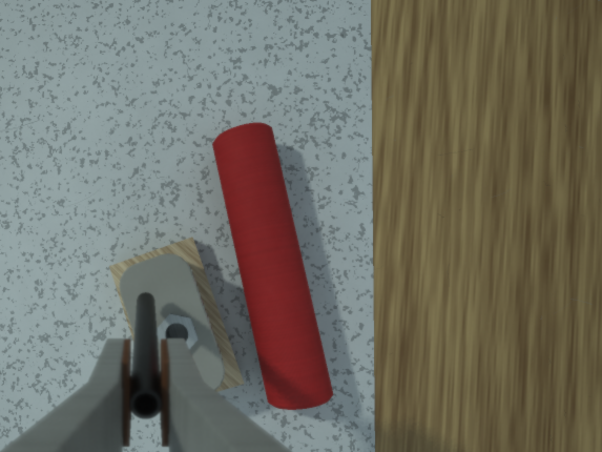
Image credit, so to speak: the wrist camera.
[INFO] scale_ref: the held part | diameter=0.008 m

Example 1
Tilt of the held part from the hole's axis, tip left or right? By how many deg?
Left, 8°

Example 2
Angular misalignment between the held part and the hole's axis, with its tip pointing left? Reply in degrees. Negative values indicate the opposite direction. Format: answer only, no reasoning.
8

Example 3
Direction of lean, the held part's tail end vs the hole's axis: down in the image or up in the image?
Down

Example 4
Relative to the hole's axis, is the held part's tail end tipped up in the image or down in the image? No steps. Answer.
Down

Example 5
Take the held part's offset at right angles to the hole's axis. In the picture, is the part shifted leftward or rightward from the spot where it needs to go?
It's shifted leftward.

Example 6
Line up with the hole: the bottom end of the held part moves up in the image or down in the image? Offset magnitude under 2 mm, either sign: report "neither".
Down

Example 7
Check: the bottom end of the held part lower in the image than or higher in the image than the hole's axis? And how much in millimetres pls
Higher, 15 mm

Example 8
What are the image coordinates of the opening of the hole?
(176, 334)

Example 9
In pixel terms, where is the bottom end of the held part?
(145, 301)

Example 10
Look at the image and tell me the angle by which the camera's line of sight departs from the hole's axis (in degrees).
7°

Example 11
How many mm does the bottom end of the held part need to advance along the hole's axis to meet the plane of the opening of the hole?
Hard to tell from nearly end-on: probably 1 to 22 mm. A look from the side would help.

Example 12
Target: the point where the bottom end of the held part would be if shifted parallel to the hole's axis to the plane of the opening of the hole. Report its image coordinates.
(148, 300)

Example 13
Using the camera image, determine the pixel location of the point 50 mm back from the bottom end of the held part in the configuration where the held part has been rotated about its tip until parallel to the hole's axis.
(124, 306)
